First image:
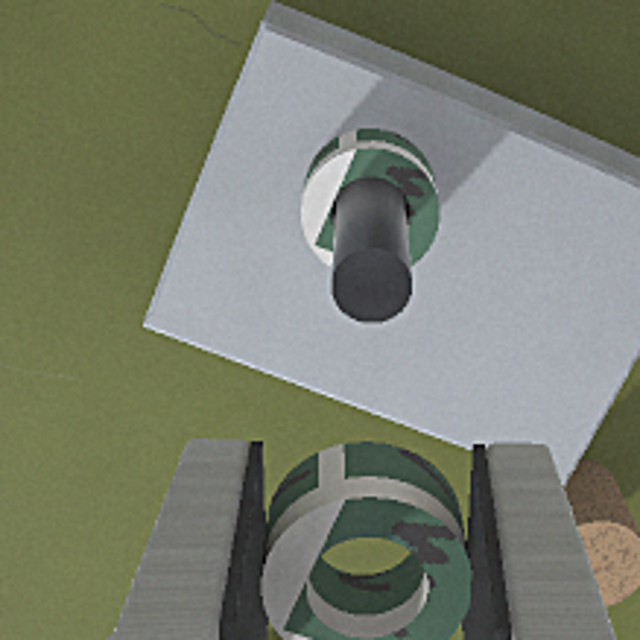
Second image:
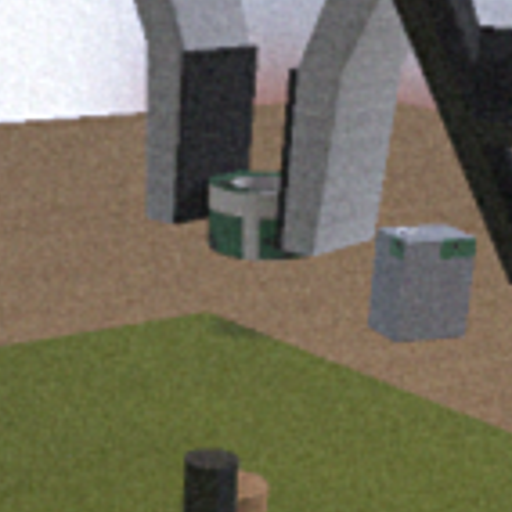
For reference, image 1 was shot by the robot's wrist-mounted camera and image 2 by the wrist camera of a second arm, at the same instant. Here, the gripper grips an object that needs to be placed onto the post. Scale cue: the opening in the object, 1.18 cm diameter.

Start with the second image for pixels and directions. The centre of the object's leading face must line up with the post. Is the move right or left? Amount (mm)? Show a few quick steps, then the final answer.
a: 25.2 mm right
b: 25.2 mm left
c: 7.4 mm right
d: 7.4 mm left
Leading end at (264, 247), post at (212, 458)
Gap along the axis ≈ 38.0 mm
Pushed straight on, it lands at (251, 442)
Its miss has a component of 39.0 px right
Scale that way ≈ 5.27 px/mm
Offset = 39.0 / 5.27 = 7.4 mm
=> d
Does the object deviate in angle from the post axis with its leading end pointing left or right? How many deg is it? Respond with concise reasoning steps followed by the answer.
Leading end at (264, 247)
10 mm back along its center line: (265, 192)
If it were straight, that would be at (267, 192)
The difference has a component of 2.0 px left
At about 5.57 px/mm, that's 2.0 / 5.57 = 0.4 mm
Its back end leans asin(0.4 / 10) = 2° that way, so its leading end points right
=> right, 2 deg
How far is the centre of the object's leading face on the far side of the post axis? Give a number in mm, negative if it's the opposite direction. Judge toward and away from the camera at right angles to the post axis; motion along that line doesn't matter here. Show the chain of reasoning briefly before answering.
The second image: leading end at (264, 247), post at (212, 458)
The first image: leading end at (364, 527), post at (371, 286)
Let g be the gap along the axis, d the offset away from the second image's camera, and s the offset to the right in the second image
s ≈ 7.4 mm
In the second image it looks 38.8 mm out along the axis: 0.93 g + 0.36 d = 38.8
In the first image it looks 25.2 mm out along the axis: 0.37 g + 0.79 d + 0.49 s = 25.2
Solving: g = 38.0 mm, d = 9.5 mm
=> 9.5
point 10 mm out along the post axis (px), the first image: (372, 317)
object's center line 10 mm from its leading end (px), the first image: (366, 579)
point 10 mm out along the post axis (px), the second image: (214, 407)
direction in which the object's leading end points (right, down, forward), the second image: [-0.03, 0.90, 0.44]
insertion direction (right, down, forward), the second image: [-0.06, 0.90, 0.43]
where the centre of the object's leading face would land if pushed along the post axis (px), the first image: (364, 371)
